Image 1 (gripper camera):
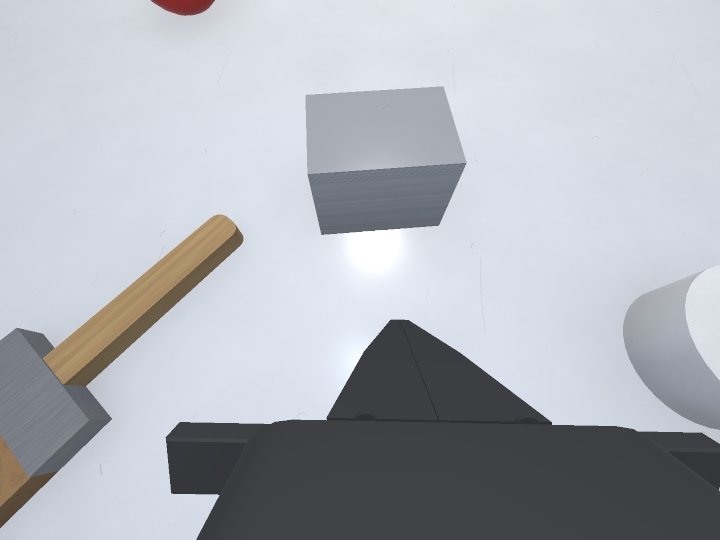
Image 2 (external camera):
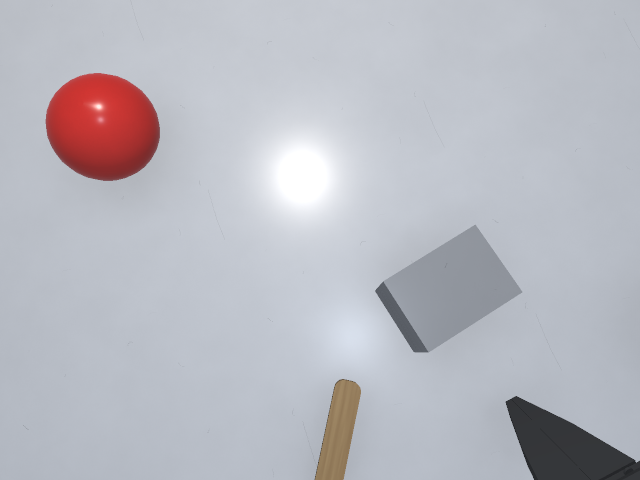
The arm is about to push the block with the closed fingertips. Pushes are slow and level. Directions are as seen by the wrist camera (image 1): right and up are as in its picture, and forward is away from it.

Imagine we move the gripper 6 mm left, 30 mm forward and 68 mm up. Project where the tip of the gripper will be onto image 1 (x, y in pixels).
[382, 206]

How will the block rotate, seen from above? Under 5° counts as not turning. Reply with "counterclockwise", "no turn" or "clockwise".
no turn
